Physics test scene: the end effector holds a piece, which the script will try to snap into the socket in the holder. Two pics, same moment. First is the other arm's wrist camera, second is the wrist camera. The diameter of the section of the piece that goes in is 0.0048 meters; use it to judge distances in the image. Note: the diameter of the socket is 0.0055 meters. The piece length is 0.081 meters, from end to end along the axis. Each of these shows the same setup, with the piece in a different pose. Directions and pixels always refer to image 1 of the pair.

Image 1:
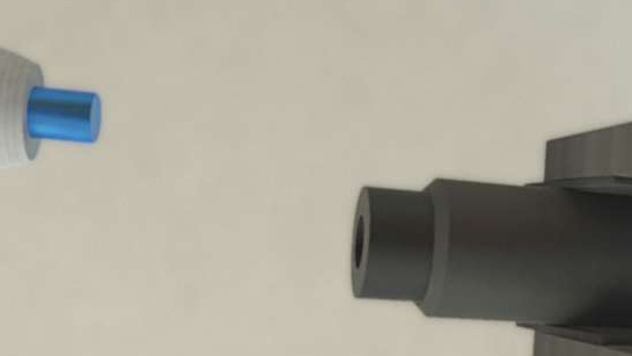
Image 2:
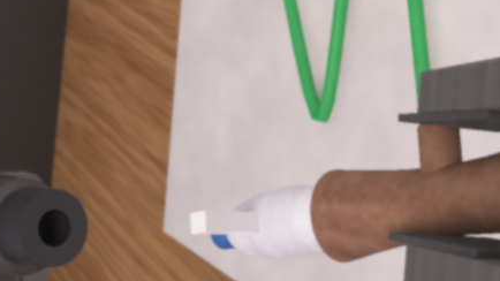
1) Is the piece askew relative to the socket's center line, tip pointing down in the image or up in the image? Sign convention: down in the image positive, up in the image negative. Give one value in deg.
0.1
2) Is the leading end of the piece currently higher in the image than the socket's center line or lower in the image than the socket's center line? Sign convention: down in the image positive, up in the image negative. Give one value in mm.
-9.6
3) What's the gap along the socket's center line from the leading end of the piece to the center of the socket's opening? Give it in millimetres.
25.1 mm

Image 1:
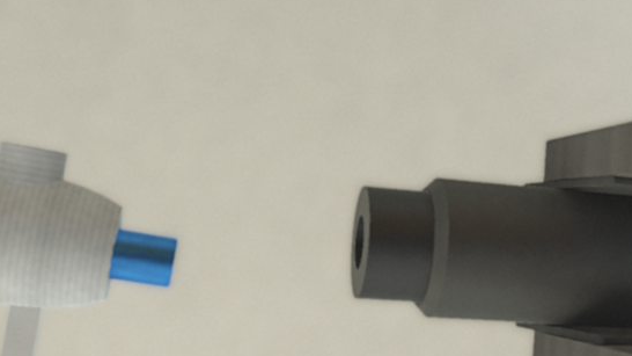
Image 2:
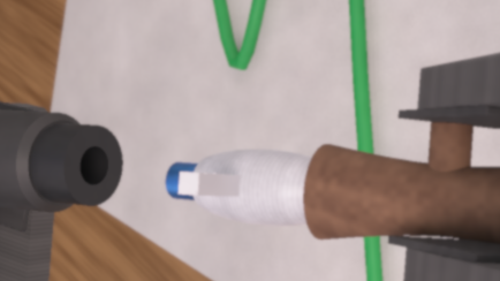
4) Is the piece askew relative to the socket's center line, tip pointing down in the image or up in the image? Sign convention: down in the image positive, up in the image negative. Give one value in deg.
5.8
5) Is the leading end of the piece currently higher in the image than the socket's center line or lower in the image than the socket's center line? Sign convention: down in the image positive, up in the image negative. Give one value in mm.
3.3
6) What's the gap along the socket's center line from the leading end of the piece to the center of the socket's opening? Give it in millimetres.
17.4 mm

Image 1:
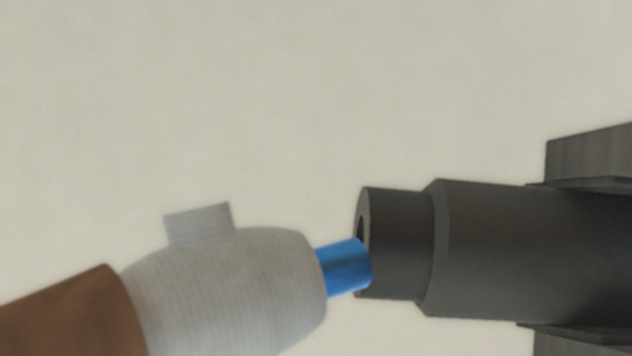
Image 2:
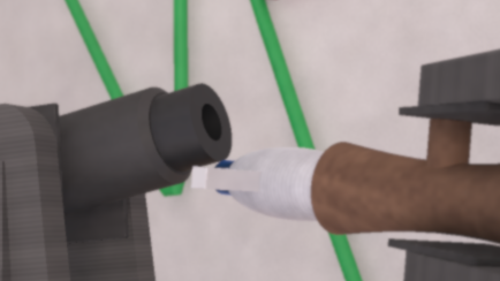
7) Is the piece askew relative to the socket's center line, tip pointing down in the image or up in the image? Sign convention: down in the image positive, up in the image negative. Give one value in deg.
-18.6
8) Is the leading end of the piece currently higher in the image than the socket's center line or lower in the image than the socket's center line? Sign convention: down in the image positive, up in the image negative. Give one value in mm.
1.9
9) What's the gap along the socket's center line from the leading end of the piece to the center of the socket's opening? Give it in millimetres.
1.1 mm

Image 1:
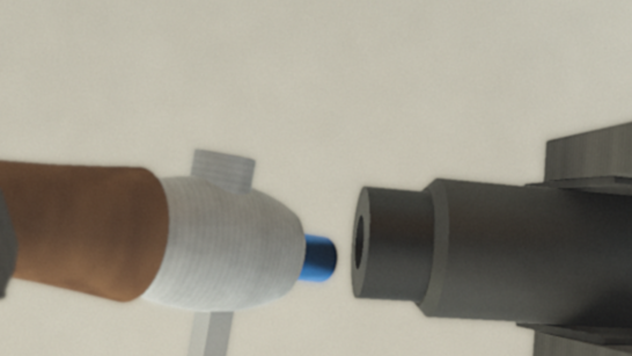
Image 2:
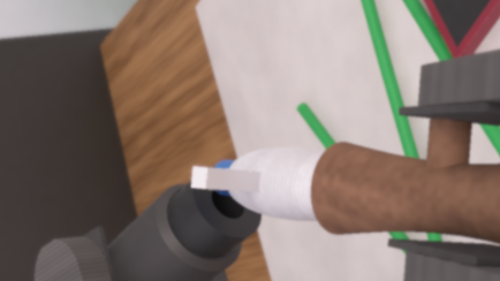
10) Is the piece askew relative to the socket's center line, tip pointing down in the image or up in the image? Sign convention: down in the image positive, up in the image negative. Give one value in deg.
3.1
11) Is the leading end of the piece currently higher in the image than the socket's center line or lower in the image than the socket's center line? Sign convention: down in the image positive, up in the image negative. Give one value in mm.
2.0
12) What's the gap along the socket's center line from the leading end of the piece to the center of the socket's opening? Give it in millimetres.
3.2 mm

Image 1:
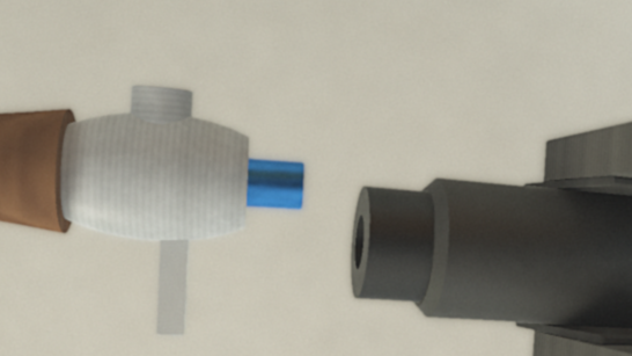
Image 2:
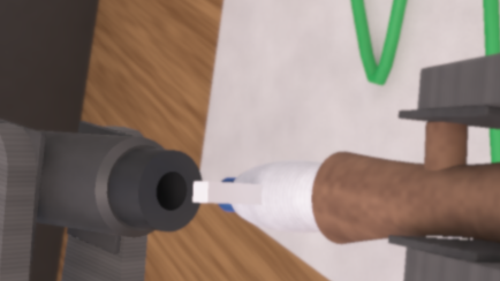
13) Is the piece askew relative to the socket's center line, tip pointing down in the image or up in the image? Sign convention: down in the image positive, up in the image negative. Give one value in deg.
-1.5
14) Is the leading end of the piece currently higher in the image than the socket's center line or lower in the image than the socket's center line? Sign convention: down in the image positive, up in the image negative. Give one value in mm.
-5.1
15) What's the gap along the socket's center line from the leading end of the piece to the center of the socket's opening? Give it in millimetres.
5.9 mm
